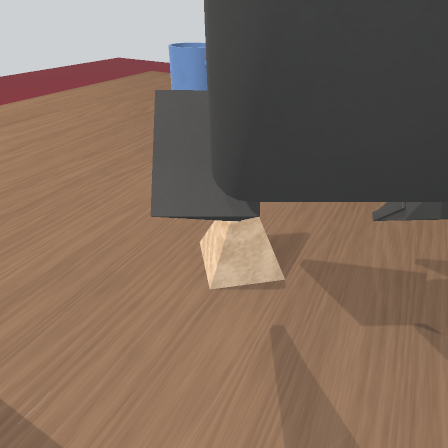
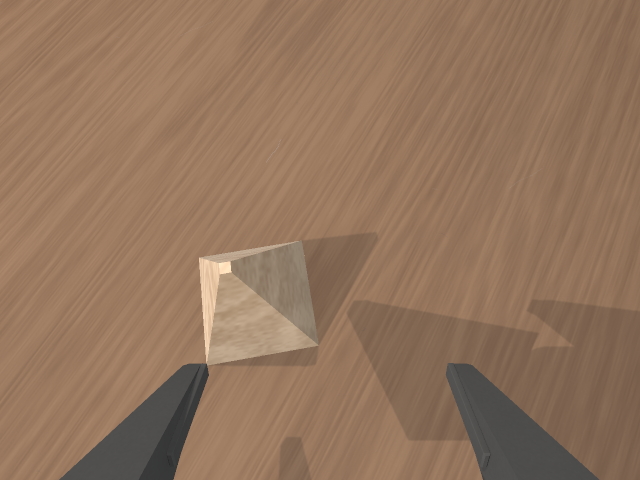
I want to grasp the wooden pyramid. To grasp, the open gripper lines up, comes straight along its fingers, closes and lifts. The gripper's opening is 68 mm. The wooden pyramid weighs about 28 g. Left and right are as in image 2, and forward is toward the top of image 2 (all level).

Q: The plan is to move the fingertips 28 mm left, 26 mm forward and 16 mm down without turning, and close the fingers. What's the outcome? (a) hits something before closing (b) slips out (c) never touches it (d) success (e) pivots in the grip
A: d

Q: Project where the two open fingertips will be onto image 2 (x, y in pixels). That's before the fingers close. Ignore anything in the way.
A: [147, 290] and [342, 289]

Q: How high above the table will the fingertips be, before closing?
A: 37 mm
